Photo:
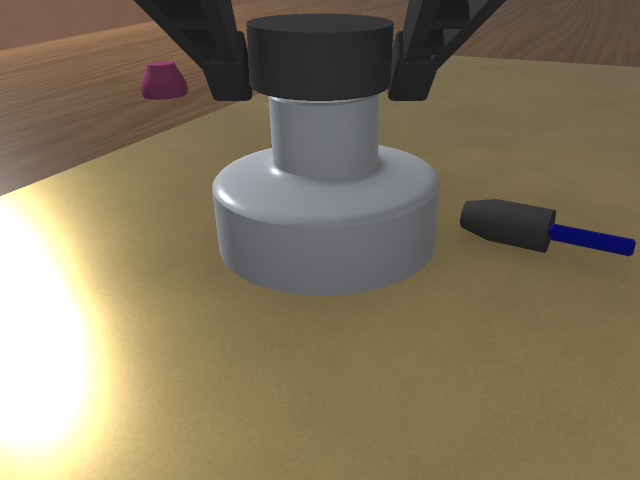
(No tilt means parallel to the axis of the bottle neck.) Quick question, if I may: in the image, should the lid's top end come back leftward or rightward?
It should come back 1.6° leftward.
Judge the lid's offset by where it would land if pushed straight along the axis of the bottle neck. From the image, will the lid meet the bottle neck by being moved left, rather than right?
No
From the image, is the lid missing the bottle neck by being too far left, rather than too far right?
Yes
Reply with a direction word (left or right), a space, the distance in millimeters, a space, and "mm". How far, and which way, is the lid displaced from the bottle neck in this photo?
left 0.8 mm
